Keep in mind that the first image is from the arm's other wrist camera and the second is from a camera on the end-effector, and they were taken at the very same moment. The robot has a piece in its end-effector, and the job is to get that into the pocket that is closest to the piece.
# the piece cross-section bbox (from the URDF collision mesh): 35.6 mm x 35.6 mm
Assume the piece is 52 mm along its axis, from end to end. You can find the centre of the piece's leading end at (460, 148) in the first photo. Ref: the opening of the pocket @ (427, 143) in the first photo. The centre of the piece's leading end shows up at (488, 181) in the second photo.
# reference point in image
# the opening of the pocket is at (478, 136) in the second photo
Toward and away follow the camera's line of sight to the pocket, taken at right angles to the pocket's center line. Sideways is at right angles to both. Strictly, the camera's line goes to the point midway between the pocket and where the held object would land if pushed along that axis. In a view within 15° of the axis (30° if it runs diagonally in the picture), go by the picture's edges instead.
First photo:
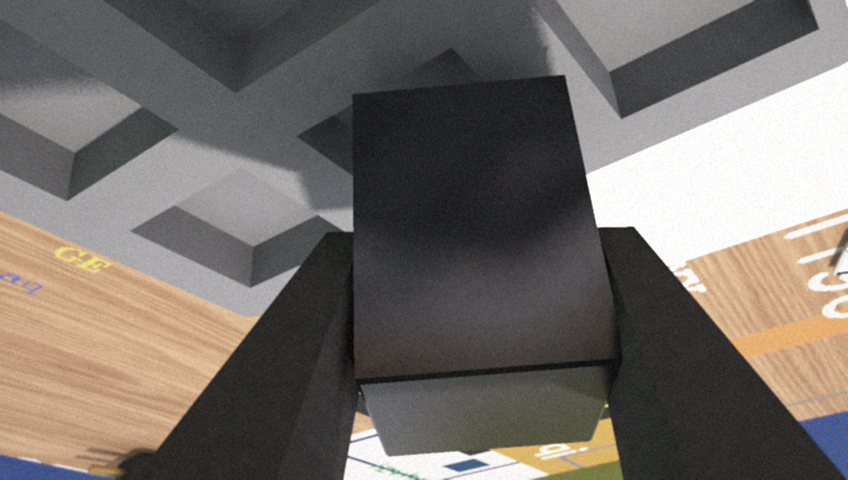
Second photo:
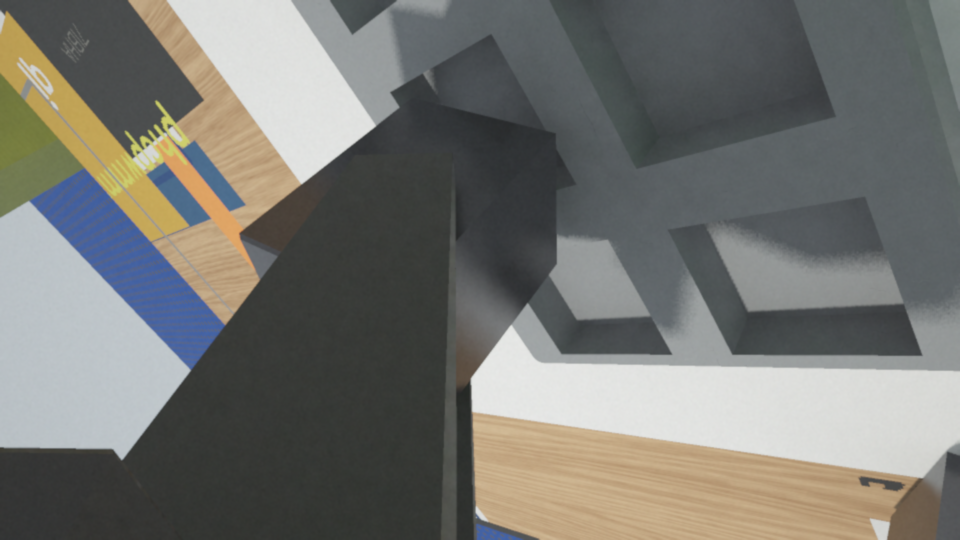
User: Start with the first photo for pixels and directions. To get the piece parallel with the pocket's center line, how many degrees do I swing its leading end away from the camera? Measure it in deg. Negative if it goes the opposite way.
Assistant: 0

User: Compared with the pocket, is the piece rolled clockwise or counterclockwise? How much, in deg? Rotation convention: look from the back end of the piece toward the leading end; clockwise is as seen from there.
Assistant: 32° clockwise

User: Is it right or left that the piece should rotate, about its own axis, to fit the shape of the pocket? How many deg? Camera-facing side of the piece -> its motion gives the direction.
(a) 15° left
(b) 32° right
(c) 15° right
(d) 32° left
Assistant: d

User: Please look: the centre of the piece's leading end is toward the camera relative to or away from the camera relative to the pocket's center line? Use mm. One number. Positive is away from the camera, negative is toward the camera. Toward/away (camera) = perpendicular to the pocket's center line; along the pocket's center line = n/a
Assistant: -6.4
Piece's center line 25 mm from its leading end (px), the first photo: (473, 263)
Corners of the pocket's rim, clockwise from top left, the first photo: (295, 136), (451, 47), (551, 151), (408, 215)
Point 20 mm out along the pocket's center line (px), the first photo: (433, 227)
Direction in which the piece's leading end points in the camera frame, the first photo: [-0.06, -0.85, 0.53]
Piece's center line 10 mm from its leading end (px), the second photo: (464, 206)
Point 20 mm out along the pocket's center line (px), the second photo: (428, 183)
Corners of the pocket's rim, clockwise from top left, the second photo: (389, 92), (491, 33), (576, 184), (468, 213)
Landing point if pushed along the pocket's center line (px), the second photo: (504, 165)
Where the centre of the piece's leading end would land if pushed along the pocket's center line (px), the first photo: (457, 119)
